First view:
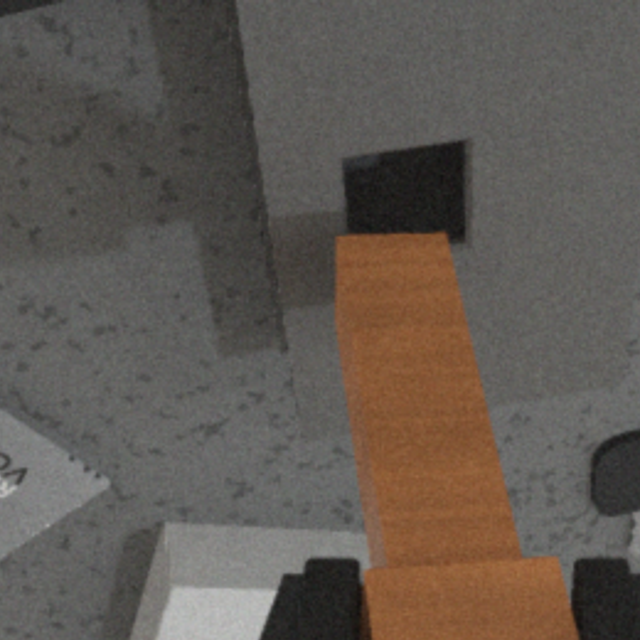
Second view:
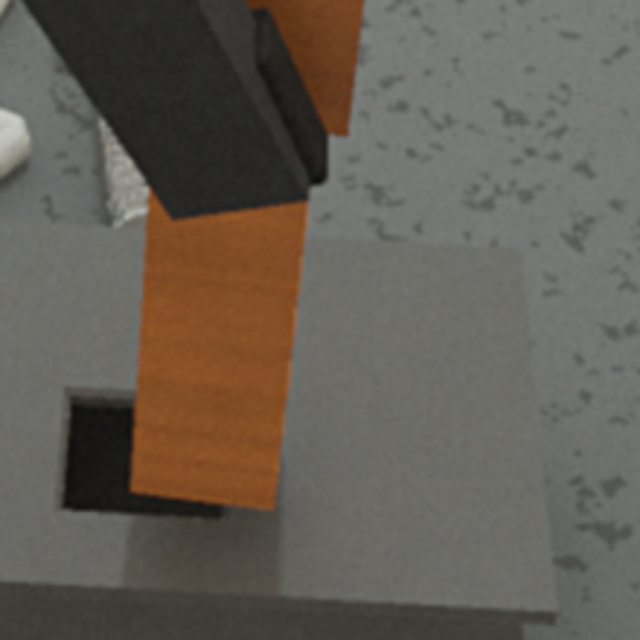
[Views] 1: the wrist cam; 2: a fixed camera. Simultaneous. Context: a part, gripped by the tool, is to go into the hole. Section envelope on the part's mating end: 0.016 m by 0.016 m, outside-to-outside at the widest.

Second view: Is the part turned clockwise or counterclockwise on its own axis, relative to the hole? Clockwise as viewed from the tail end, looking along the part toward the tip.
clockwise

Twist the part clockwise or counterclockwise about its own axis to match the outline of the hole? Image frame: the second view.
counterclockwise

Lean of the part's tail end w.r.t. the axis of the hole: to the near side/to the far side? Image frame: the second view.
near side

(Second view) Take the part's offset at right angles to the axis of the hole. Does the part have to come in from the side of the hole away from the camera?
No

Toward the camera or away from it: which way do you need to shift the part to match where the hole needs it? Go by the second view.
Away

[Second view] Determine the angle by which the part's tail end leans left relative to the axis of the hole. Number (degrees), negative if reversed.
-0.4
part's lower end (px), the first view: (388, 278)
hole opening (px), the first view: (407, 205)
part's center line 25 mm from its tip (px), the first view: (411, 397)
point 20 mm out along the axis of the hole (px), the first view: (439, 293)
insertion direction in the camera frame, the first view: [-0.24, -0.79, 0.57]
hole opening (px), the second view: (144, 451)
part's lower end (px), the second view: (210, 444)
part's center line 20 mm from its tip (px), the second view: (220, 328)
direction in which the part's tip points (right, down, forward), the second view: [-0.03, 0.74, 0.67]
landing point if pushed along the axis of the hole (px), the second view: (207, 484)
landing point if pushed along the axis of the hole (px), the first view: (379, 251)
